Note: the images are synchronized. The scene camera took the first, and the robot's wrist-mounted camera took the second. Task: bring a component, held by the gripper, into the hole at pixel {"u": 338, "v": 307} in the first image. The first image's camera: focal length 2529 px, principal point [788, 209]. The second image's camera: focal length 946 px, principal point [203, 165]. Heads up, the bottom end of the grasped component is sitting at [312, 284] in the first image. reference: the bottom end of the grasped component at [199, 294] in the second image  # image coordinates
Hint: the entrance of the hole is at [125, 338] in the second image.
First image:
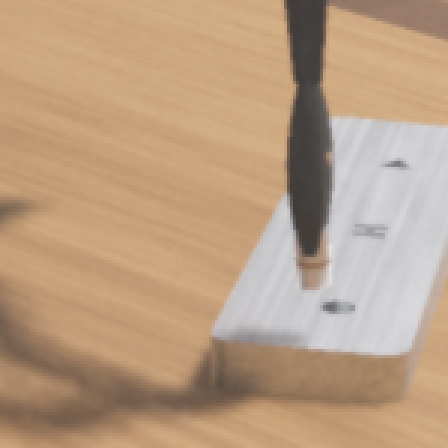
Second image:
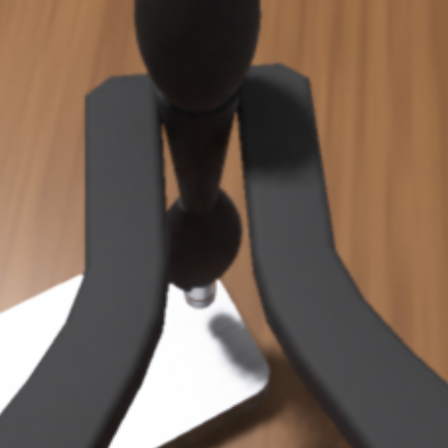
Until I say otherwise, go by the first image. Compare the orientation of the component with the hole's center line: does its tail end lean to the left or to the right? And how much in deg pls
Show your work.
Tip at [312, 284]
30 mm back along its center line: [307, 60]
If it were straight, that would be at [322, 60]
The difference has a component of 15.4 px to the left
At about 8.19 px/mm, that's 15.4 / 8.19 = 1.9 mm
Its tail end leans asin(1.9 / 30) = 4° that way, so its tip points to the right
Final answer: Left, 4°

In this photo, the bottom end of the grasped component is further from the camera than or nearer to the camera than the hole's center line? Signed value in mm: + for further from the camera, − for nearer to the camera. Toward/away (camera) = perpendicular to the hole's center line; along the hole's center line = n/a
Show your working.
The first image: tip at [312, 284], hole at [338, 307]
The second image: tip at [199, 294], hole at [125, 338]
Let g be the gap along the axis, d the offset away from the first image's camera, and s the offset to the right in the first image
s ≈ -3.4 mm
In the first image it looks 2.8 mm out along the axis: 0.92 g + 0.38 d = 2.8
In the second image it looks 10.4 mm across the axis (right is positive): -0.95 d - 0.3 s = 10.4
Solving: g = 7.1 mm, d = -9.9 mm
Final answer: -9.9
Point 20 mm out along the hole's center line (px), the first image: [344, 165]
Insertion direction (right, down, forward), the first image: [-0.10, 0.94, 0.33]
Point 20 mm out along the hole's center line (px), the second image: [106, 275]
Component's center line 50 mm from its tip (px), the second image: [197, 70]
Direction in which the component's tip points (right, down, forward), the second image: [0.00, 0.47, 0.88]
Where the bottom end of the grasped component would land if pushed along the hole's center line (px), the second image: [201, 315]
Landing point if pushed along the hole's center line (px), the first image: [310, 335]
